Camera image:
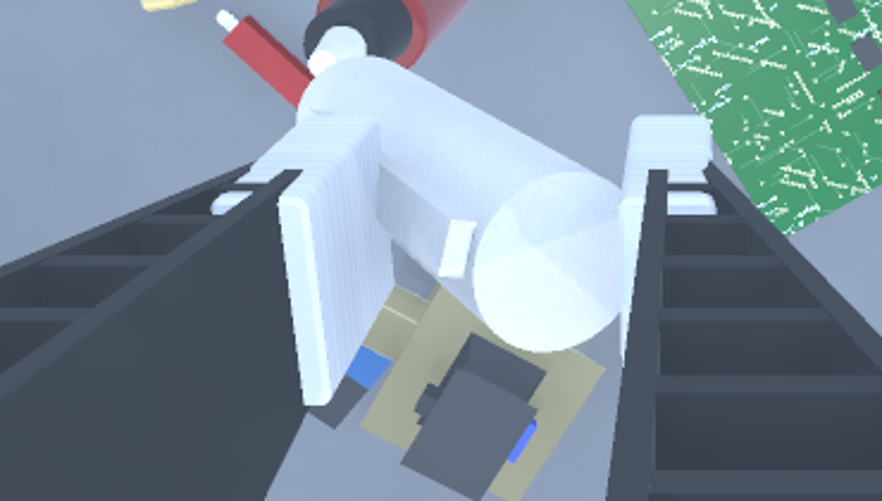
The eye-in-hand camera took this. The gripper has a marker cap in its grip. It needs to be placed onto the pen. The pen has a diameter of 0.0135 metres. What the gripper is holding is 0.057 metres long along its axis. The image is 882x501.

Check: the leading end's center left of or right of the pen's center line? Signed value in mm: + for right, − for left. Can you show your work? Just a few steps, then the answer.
Leading end at x=362, y=120, pen at x=323, y=65
Gap along the axis ≈ 15.3 mm
Pushed straight on, it lands at x=391, y=89
Its miss has a component of 65.8 px right
Scale that way ≈ 7.04 px/mm
Offset = 65.8 / 7.04 = 9.3 mm
Final answer: 9.3

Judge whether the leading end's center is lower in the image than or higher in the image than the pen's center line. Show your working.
Leading end at x=362, y=120, pen at x=323, y=65
Gap along the axis ≈ 15.3 mm
Pushed straight on, it lands at x=391, y=89
Its miss has a component of 24.5 px down in the image
Scale that way ≈ 6.88 px/mm
Offset = 24.5 / 6.88 = 3.6 mm
Final answer: Lower

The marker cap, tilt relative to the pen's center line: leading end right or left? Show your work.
Leading end at x=362, y=120
50 mm back along its center line: x=527, y=238
If it were straight, that would be at x=214, y=283
The difference has a component of 292.1 px right
At about 10.81 px/mm, that's 292.1 / 10.81 = 27.0 mm
Its tail end leans asin(27.0 / 50) = 33° that way, so its leading end points left
Final answer: Left

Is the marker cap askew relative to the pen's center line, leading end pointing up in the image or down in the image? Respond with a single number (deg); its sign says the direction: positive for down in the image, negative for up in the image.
1

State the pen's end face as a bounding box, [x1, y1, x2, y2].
[308, 51, 337, 78]

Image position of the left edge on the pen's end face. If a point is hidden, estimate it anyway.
x=308, y=65

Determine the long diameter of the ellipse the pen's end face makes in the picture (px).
30 px

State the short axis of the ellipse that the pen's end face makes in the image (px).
26 px

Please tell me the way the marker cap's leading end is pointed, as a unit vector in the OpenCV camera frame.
[-0.54, -0.27, 0.80]

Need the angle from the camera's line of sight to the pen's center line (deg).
22°

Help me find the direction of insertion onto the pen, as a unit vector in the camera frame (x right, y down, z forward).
[0.00, -0.35, 0.94]

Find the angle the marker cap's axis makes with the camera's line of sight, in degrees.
22°
